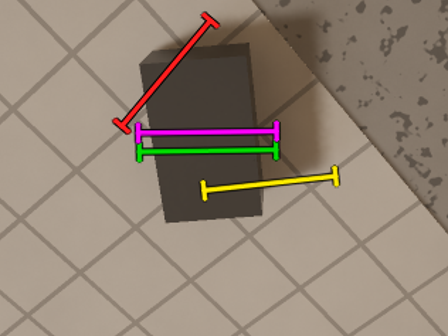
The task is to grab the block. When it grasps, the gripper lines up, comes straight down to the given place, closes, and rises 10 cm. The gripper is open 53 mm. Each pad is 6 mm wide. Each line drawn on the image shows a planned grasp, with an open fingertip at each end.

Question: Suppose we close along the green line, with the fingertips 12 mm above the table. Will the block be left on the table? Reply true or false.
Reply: false
